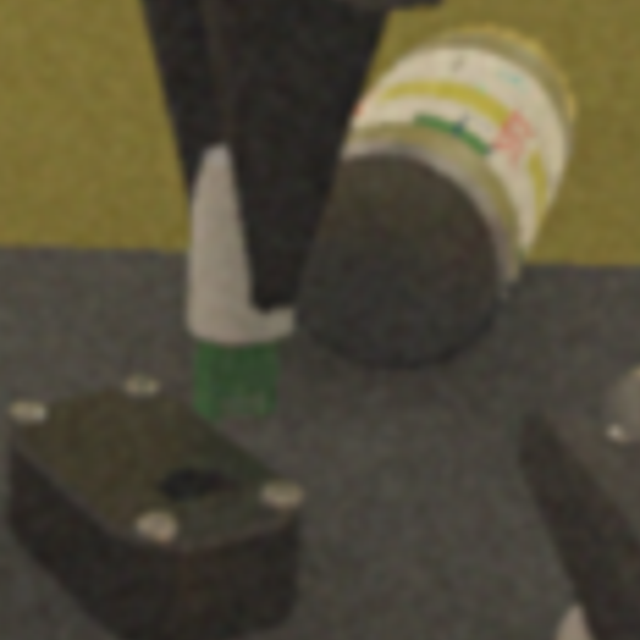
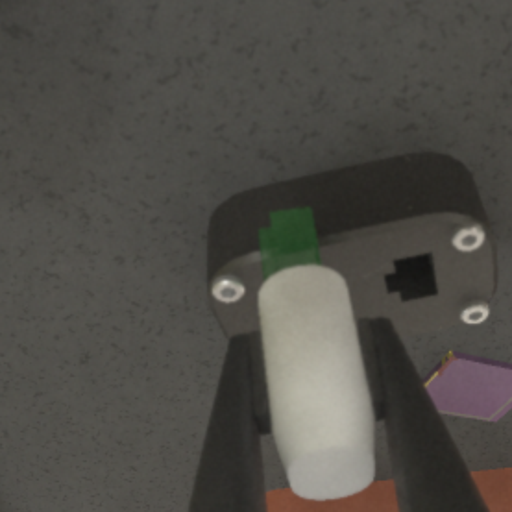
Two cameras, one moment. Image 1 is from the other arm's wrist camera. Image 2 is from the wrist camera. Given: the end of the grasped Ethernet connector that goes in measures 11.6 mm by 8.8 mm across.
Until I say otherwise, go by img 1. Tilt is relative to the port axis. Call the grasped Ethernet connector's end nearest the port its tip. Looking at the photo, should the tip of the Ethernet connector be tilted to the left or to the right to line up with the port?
To the right.
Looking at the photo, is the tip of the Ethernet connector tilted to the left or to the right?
To the left.
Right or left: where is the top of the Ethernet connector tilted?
right
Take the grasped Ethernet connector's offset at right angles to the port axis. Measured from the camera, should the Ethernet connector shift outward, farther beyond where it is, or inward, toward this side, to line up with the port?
Inward
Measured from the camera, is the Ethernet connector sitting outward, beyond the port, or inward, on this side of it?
Outward
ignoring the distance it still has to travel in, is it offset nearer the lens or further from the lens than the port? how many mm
further from the lens, 26 mm
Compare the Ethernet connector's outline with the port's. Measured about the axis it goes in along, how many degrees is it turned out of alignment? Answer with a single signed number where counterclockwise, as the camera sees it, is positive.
-8 degrees
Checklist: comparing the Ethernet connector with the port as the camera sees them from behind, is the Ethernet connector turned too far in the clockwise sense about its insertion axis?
Yes
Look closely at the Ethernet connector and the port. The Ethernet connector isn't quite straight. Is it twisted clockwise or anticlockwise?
clockwise
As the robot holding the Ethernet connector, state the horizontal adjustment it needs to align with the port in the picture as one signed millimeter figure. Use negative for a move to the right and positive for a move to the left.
+6 mm
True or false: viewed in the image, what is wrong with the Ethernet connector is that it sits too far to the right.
True
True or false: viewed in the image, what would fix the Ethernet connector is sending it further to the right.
False
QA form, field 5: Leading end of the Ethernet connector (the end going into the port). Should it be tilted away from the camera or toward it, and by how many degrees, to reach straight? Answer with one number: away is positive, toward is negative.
-2°
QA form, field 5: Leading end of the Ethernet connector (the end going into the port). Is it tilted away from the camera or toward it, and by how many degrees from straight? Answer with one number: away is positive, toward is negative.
2°
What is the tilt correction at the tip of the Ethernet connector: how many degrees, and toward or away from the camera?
2° toward the camera
